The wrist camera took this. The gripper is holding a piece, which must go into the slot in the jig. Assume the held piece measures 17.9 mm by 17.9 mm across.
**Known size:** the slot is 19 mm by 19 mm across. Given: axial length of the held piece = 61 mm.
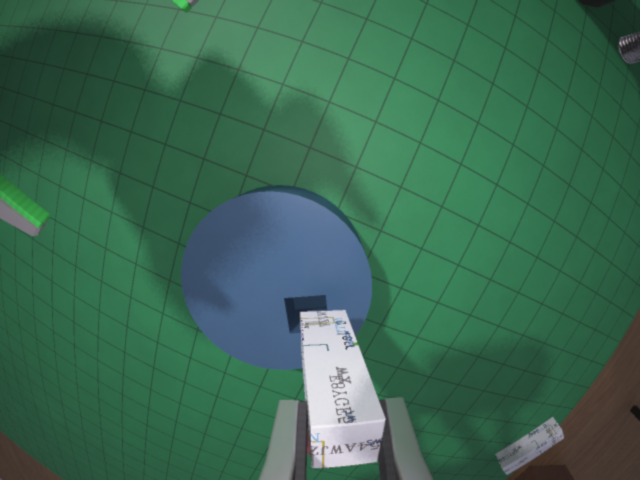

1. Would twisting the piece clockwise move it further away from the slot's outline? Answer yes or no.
Yes
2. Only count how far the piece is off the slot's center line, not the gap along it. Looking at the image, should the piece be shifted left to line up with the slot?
Yes
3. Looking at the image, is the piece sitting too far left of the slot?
No
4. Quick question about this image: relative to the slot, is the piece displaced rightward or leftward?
It's displaced rightward.
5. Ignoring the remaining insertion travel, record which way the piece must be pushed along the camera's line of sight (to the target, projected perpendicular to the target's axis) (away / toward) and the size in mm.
Away, 3.0 mm
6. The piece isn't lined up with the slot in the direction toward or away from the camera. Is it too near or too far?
Too near
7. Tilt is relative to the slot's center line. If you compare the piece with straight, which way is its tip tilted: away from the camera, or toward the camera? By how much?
Away from the camera, 2 degrees
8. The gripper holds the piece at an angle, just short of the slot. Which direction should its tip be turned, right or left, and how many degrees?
Right, 7 degrees
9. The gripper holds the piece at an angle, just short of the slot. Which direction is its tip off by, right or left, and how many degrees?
Left, 7 degrees
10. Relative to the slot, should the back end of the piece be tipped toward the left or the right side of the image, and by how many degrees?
Toward the left side, 7 degrees
